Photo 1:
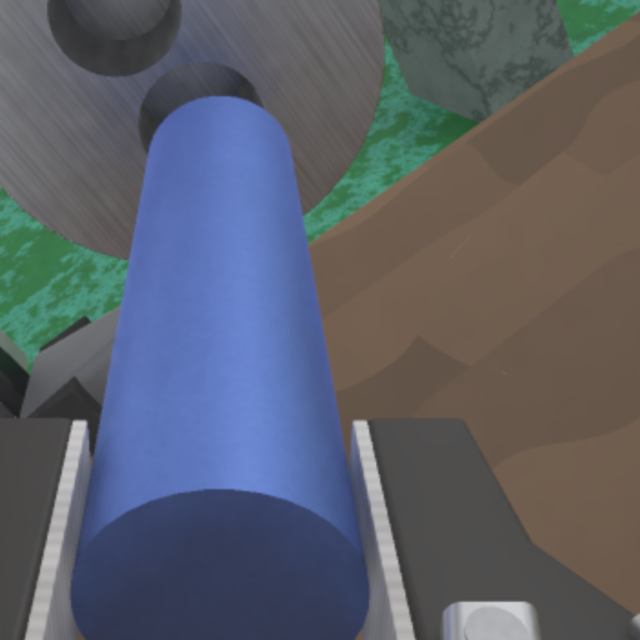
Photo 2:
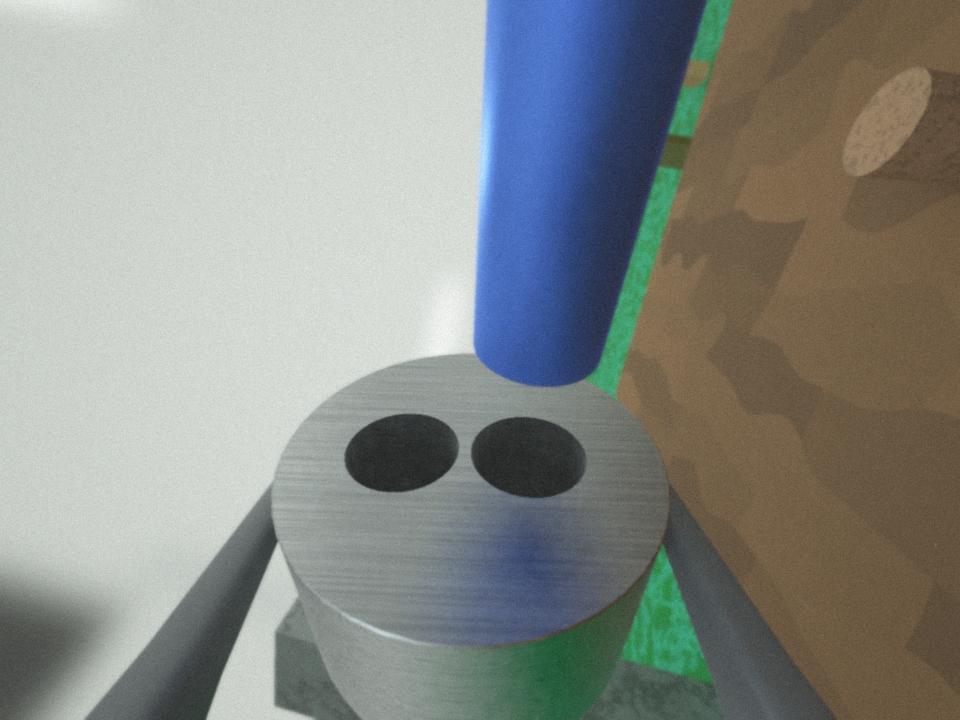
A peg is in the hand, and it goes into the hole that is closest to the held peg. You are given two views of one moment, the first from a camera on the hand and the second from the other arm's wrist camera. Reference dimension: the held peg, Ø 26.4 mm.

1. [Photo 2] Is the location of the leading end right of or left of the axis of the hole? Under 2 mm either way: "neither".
neither

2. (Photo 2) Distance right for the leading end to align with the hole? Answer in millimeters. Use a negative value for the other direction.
0.3

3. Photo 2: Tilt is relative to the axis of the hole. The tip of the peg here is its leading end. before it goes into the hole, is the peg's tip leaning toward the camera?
no

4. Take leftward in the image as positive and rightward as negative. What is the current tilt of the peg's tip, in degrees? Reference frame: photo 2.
3°

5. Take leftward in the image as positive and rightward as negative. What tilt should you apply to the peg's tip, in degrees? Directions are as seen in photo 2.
-3°

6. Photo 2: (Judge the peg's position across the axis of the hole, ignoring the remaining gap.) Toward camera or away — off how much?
1.3 mm away from the camera.

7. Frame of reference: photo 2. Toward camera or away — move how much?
1.3 mm toward the camera.

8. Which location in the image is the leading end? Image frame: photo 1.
(220, 162)

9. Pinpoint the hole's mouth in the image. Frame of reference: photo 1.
(202, 123)

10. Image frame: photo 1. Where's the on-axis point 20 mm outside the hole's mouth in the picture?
(210, 152)

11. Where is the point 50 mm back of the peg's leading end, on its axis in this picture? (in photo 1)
(220, 329)

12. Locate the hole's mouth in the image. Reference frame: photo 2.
(527, 452)

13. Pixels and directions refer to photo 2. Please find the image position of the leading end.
(536, 343)

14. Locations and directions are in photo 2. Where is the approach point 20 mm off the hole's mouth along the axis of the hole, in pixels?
(534, 383)

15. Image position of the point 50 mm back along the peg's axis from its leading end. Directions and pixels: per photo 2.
(586, 36)

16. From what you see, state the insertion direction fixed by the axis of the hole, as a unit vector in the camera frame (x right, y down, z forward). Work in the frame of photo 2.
[0.00, 0.86, 0.51]

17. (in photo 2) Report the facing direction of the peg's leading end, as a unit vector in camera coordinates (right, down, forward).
[-0.03, 0.77, 0.63]

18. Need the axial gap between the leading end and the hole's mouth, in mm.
29.0 mm

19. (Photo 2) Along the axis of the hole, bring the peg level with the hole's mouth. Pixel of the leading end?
(527, 448)

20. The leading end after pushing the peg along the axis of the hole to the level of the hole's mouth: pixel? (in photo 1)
(206, 119)
